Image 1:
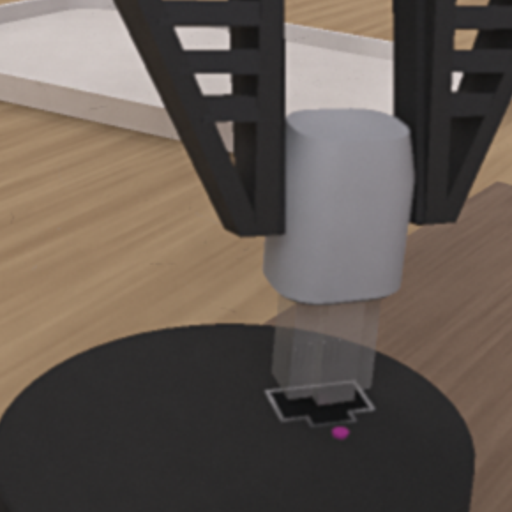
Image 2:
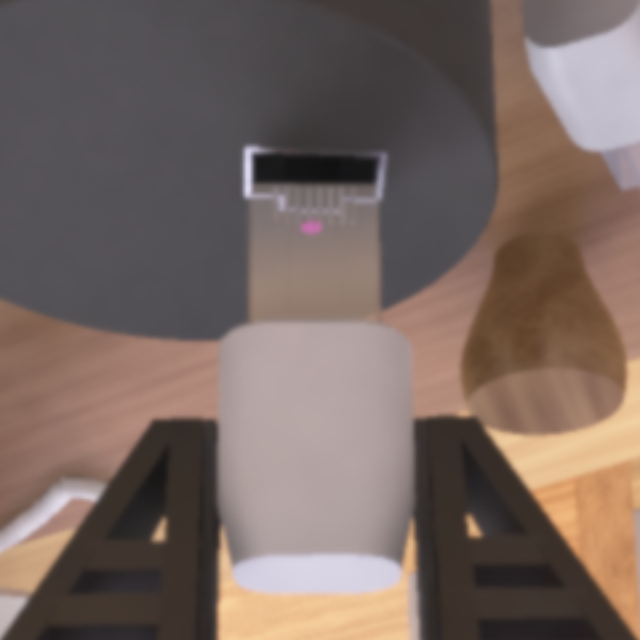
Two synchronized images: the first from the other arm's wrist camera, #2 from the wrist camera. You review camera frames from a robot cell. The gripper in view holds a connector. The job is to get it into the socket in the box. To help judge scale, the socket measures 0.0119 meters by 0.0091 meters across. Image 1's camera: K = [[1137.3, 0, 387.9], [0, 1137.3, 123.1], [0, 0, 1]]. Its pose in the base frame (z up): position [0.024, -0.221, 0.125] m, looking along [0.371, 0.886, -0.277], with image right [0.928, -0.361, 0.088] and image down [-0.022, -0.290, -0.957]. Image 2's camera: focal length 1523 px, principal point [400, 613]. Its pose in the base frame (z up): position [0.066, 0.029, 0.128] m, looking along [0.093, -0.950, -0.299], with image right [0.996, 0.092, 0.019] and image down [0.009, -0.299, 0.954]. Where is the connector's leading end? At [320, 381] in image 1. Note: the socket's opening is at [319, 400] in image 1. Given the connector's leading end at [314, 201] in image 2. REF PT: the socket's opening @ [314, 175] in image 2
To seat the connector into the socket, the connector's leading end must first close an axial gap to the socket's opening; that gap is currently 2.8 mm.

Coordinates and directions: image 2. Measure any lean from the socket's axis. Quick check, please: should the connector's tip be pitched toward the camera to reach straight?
No
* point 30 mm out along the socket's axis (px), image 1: [336, 188]
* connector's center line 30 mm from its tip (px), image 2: [316, 507]
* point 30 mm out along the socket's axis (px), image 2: [315, 473]
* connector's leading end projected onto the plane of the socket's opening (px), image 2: [314, 174]
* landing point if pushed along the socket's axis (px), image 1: [319, 400]
